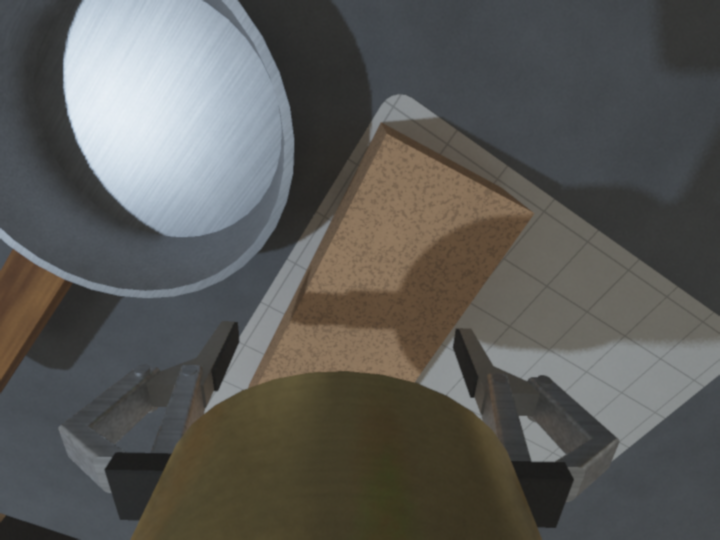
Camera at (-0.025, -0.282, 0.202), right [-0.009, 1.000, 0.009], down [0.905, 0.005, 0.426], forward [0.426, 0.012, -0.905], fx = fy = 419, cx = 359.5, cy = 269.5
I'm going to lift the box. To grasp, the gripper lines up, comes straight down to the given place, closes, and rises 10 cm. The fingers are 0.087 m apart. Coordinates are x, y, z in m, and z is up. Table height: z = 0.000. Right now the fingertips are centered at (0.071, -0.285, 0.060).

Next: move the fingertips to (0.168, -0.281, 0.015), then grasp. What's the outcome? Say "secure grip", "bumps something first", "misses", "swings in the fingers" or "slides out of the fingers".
slides out of the fingers

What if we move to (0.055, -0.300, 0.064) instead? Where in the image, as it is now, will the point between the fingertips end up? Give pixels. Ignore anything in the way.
(308, 305)

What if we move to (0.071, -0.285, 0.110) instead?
(344, 429)

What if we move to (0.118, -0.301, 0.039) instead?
(316, 391)

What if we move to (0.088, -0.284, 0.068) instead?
(350, 384)

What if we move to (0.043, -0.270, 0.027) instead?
(383, 242)

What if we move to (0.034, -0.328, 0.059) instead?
(232, 250)

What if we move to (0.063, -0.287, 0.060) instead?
(344, 318)

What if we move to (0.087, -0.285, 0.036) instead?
(348, 335)
